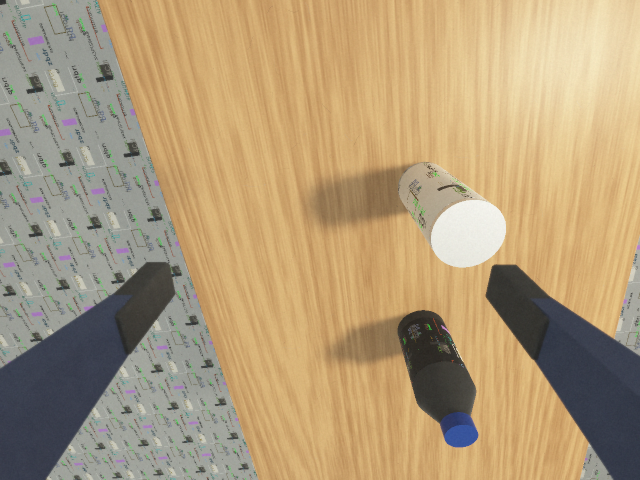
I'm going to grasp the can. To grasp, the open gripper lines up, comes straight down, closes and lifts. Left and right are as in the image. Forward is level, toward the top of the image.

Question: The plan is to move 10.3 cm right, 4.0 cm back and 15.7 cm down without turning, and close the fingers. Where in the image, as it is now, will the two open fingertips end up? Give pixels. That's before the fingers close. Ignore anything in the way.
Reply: (390, 224) and (526, 224)

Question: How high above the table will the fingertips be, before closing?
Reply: 10.8 cm

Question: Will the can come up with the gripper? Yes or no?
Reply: Yes
